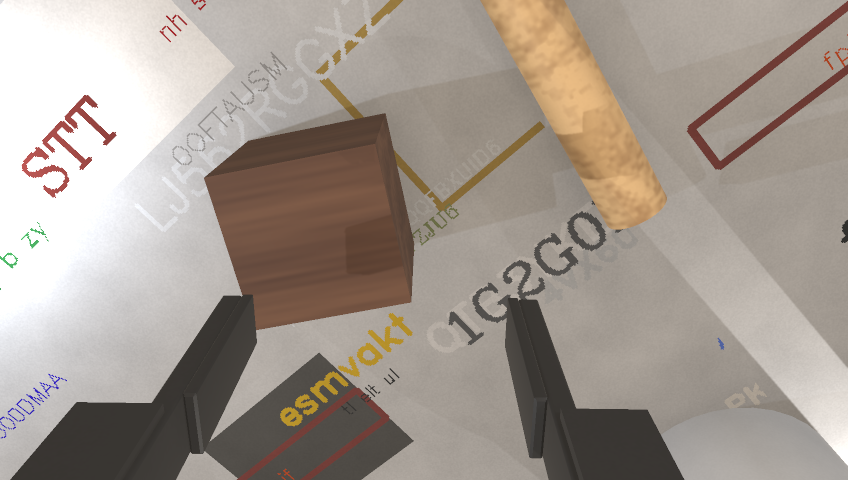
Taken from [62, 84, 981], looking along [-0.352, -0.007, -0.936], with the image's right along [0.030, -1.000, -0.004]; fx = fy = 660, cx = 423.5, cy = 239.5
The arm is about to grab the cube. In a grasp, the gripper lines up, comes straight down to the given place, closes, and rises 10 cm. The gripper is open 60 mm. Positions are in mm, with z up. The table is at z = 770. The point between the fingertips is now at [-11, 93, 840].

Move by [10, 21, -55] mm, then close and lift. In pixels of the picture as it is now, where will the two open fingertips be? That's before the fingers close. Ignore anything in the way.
[227, 205] and [420, 208]

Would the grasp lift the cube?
Yes.
